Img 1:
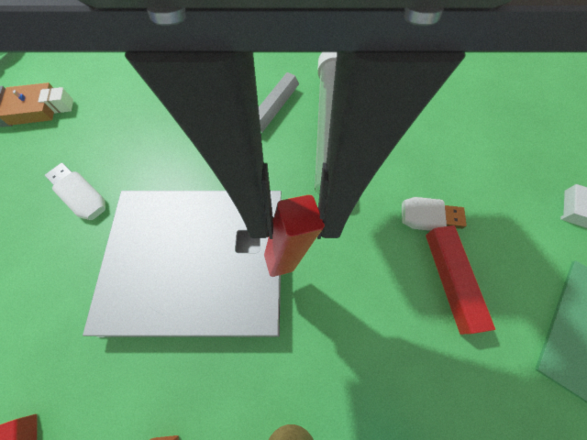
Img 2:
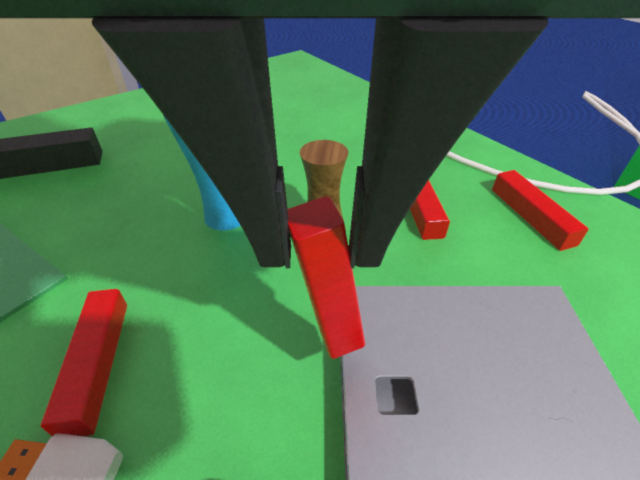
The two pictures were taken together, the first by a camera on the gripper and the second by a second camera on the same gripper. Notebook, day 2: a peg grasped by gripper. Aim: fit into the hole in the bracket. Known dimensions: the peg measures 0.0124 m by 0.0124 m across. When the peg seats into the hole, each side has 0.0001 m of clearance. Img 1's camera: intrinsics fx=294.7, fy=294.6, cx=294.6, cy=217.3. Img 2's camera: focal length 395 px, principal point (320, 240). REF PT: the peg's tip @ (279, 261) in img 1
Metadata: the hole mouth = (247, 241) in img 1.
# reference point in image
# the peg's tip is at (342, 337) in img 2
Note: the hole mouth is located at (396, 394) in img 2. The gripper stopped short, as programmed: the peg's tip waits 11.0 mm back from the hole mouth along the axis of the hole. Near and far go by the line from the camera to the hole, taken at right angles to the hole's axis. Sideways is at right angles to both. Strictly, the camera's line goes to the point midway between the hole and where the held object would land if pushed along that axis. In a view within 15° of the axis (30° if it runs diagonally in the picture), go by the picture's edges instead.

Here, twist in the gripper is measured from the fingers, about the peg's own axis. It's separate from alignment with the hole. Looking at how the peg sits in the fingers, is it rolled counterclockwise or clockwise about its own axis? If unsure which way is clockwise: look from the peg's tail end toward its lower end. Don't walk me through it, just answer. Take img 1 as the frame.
Counterclockwise
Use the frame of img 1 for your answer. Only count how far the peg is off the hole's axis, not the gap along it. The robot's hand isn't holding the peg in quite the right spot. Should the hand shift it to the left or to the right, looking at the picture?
It should shift it to the left.
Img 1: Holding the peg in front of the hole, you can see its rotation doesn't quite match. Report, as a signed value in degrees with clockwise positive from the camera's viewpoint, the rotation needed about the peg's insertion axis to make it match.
+17 degrees
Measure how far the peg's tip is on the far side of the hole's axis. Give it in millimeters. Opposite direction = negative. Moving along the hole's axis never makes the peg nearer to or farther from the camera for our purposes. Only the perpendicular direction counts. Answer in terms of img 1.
-19
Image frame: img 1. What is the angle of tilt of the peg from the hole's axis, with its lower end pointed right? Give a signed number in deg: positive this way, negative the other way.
-10
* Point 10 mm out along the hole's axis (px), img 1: (244, 234)
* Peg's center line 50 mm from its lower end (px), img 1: (298, 218)
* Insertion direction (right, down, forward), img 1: [0.00, 0.40, 0.92]
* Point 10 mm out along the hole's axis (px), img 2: (400, 379)
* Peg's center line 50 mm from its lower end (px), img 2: (315, 226)
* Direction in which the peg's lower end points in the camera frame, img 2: [0.17, 0.71, 0.68]
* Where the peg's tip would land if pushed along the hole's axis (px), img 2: (341, 355)
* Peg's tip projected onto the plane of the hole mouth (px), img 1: (280, 267)
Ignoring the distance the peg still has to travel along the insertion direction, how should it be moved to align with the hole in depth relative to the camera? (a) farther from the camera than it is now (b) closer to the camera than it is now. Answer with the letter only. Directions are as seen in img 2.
b
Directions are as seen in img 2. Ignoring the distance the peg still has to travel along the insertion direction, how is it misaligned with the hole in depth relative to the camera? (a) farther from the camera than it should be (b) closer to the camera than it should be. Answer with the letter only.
a
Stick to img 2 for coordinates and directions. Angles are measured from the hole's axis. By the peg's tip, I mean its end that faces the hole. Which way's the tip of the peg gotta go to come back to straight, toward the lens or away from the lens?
Toward
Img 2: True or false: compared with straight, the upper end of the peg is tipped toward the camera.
True
